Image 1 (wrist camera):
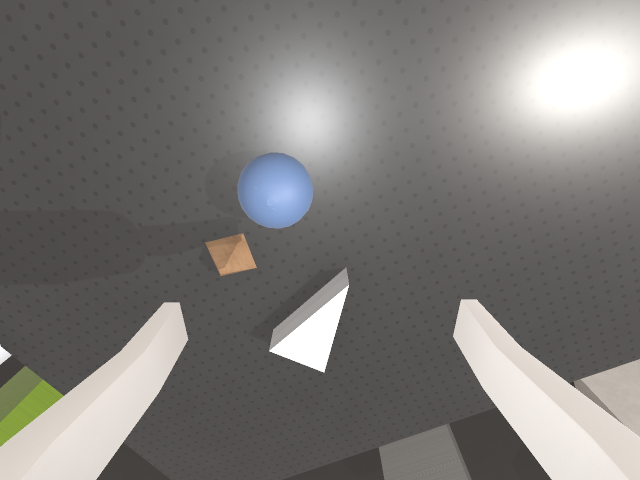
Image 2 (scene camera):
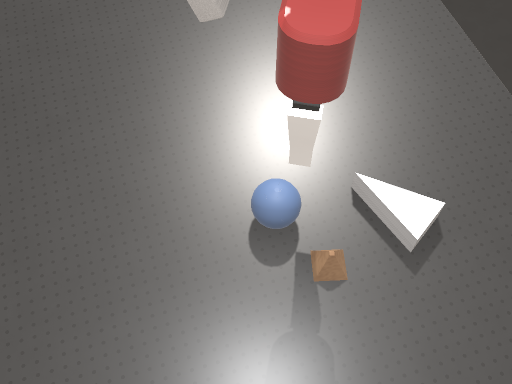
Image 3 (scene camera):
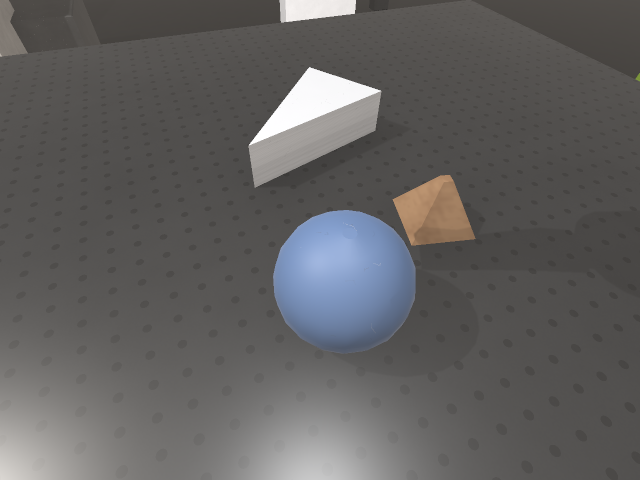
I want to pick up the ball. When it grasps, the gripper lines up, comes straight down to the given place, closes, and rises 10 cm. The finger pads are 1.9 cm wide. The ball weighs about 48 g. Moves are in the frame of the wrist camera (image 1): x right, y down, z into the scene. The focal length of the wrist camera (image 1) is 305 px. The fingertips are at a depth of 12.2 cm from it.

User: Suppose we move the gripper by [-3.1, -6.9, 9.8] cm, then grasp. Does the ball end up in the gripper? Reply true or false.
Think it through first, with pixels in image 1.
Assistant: Open fingertips: [201, 190] and [353, 188]
Their height above the table: 2.6 cm
Way in: clear.
The fingers overlap it by 2.8 cm from their tips.
Width at the pads: 5.3 cm
Once gripped, the pads press on it head-on.
Weight: about 48 g
Center of mass: [275, 191], 0.1 cm horizontally from the middle of where it's gripped
The pads can hold that.
Answer: true

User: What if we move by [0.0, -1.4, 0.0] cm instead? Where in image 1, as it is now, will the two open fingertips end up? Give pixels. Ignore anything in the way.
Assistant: [184, 285] and [456, 282]

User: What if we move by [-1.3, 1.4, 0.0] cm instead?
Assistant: [151, 356] and [423, 353]

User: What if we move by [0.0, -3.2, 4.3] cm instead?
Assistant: [219, 240] and [421, 238]

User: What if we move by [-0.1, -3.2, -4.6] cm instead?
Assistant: [94, 242] and [534, 237]
